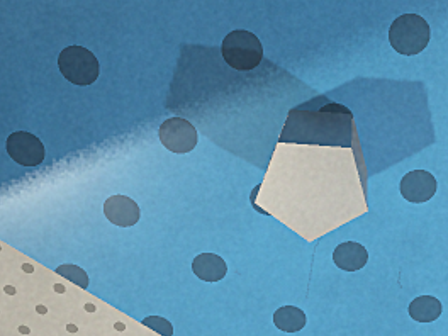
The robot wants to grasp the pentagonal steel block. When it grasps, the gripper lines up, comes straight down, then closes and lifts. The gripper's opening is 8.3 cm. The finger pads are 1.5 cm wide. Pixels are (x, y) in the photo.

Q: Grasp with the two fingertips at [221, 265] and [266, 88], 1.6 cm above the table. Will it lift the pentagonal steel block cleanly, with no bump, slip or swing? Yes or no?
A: No
